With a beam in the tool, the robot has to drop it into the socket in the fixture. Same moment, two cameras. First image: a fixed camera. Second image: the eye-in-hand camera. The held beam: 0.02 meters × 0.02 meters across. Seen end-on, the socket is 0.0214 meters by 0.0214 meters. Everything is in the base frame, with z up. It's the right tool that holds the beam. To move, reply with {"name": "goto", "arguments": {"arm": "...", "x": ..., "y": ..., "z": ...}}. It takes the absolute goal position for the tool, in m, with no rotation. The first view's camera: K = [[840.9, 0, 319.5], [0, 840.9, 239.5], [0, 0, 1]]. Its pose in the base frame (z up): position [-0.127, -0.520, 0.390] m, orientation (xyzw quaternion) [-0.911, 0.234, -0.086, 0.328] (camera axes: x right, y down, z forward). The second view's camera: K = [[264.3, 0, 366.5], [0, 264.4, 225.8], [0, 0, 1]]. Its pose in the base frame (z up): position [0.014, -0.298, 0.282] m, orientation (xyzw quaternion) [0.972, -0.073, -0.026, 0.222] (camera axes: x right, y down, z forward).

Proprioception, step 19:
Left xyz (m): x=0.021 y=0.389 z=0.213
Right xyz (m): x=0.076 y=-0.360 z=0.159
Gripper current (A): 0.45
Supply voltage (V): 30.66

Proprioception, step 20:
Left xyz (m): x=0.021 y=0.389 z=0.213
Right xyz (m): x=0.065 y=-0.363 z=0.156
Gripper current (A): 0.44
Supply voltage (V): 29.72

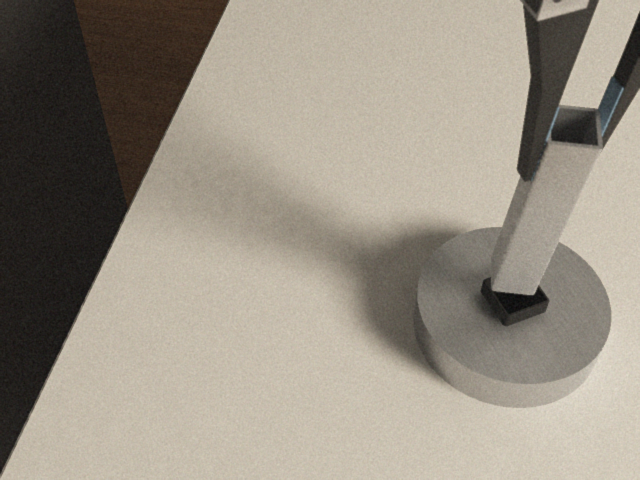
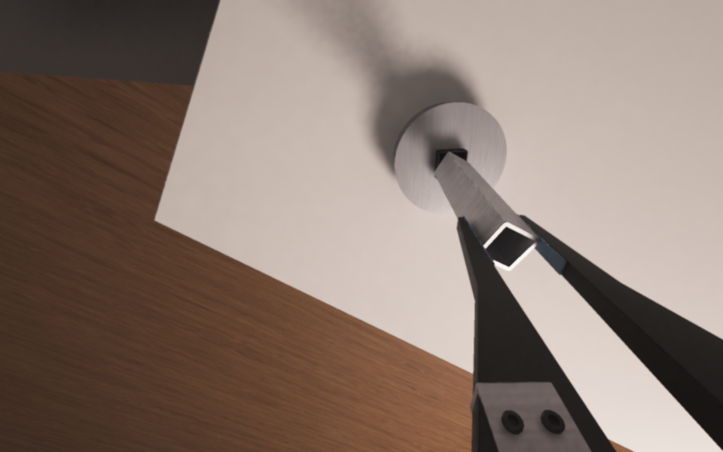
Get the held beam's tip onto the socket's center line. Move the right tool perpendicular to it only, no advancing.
{"name": "goto", "arguments": {"arm": "right", "x": 0.069, "y": -0.364, "z": 0.156}}
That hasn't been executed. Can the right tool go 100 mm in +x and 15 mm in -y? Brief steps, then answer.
Now at x=0.065 y=-0.363 z=0.156
Move by x=0.100 y=-0.015 z=0.000
x: 0.065 + 0.100 = 0.165
y: -0.363 - 0.015 = -0.378
z: 0.156 + 0.000 = 0.156
So: {"name": "goto", "arguments": {"arm": "right", "x": 0.165, "y": -0.378, "z": 0.156}}
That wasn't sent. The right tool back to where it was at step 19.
{"name": "goto", "arguments": {"arm": "right", "x": 0.076, "y": -0.360, "z": 0.159}}
